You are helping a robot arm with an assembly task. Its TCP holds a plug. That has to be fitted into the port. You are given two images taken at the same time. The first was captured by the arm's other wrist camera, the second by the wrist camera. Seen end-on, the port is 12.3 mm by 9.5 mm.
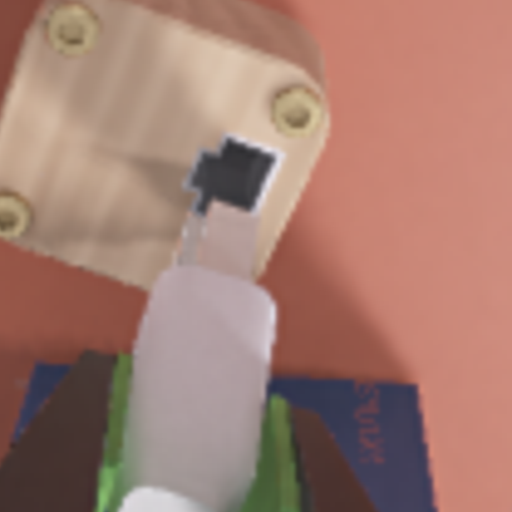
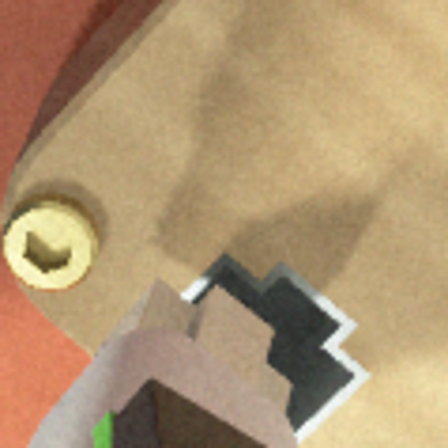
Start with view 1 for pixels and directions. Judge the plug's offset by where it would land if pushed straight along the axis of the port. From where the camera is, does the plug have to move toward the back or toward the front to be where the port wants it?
front

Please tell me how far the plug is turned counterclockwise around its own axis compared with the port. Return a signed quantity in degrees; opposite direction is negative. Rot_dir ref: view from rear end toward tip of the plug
+4

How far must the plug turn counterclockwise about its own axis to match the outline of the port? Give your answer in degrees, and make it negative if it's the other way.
-4

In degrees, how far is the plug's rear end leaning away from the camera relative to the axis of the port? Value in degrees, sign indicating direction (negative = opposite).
+4

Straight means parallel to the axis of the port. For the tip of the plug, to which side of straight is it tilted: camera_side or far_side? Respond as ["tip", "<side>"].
["tip", "camera_side"]

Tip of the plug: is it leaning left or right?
Right.

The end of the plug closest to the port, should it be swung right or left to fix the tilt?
It should be swung left.

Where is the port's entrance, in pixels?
(236, 183)

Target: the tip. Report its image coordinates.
(223, 240)

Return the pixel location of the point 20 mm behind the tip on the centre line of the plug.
(202, 343)

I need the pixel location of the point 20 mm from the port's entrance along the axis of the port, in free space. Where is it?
(229, 267)

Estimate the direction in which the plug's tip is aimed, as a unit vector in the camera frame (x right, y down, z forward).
[0.12, -0.48, 0.87]

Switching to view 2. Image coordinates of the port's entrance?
(257, 353)

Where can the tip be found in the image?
(195, 363)

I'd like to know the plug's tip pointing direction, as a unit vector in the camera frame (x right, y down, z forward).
[0.19, -0.30, 0.94]

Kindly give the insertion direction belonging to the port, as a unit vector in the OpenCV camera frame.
[0.16, -0.38, 0.91]

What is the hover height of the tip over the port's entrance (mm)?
7.5

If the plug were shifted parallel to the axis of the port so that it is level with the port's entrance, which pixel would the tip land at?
(206, 315)

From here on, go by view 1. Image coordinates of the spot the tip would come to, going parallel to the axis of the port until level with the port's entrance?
(226, 210)

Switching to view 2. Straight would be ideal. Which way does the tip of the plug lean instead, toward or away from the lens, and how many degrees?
Away from the lens, 5°

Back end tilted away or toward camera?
toward
